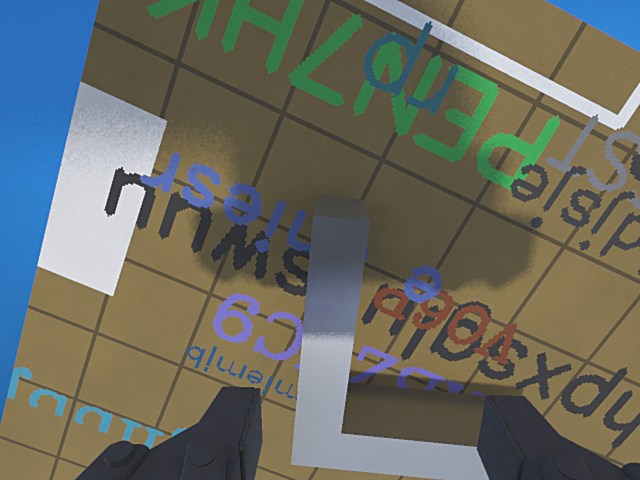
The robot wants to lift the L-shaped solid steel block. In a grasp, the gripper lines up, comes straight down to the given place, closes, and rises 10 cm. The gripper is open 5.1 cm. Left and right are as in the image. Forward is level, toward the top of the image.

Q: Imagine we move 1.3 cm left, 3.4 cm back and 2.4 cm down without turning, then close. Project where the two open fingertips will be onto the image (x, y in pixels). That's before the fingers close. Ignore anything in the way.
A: [240, 442] and [399, 448]

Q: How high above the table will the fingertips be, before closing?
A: 3.3 cm

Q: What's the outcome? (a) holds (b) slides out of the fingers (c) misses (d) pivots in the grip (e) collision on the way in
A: c

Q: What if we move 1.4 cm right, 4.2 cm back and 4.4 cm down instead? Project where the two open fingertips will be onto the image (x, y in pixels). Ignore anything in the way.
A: [323, 419] and [461, 424]
